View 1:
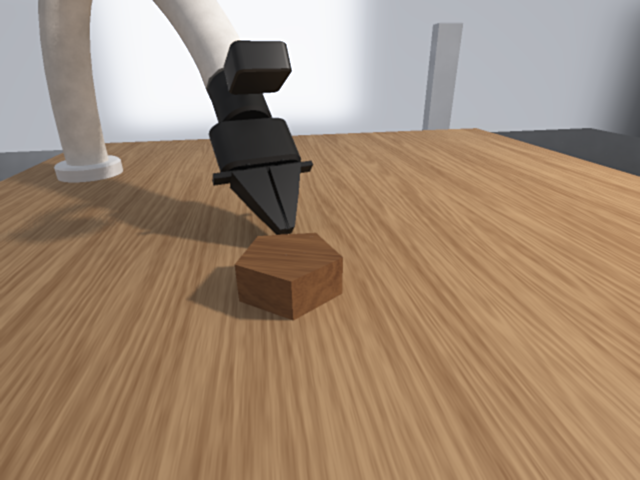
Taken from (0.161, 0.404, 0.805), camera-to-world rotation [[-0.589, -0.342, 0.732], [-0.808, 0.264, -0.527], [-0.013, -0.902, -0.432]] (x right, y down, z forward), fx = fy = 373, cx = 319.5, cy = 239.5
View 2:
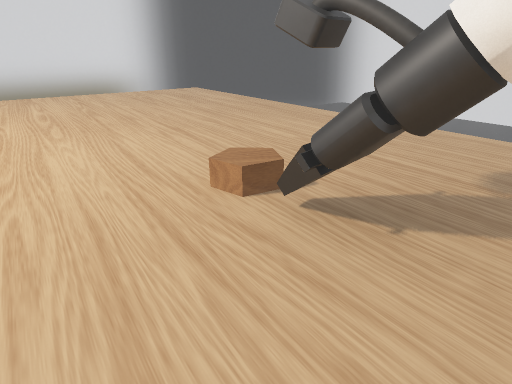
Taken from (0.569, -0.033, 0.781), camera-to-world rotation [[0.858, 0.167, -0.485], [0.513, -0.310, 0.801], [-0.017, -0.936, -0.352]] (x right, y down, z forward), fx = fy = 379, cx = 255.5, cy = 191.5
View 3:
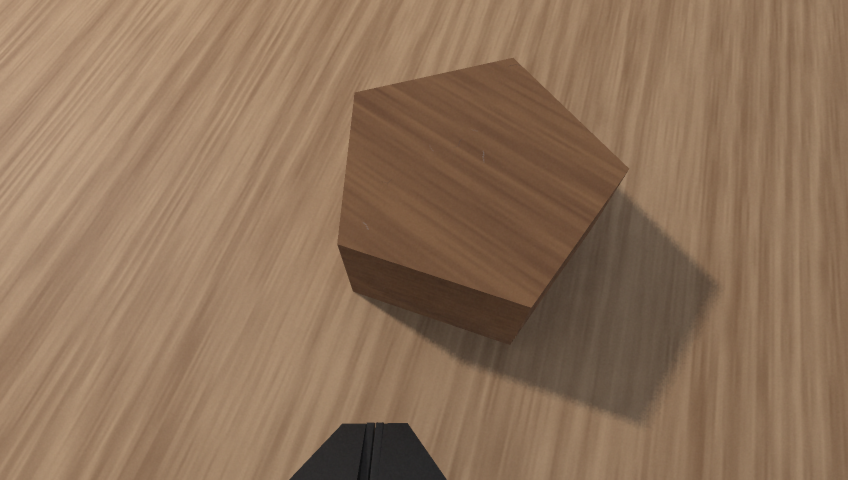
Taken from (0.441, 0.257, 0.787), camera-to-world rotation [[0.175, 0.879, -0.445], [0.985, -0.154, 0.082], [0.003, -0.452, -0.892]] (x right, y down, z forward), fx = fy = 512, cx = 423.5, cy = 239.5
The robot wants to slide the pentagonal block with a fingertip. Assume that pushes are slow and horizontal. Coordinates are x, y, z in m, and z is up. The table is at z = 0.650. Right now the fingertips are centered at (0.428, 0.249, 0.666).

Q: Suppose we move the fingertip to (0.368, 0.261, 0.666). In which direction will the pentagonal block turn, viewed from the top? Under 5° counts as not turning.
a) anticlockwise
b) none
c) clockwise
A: c

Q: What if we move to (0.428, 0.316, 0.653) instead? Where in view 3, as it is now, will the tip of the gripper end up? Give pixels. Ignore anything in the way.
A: (639, 399)

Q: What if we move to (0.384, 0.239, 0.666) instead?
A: (314, 270)

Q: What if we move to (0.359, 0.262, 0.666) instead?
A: (388, 178)

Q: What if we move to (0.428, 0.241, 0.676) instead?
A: (333, 446)

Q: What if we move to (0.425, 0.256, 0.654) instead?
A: (406, 429)
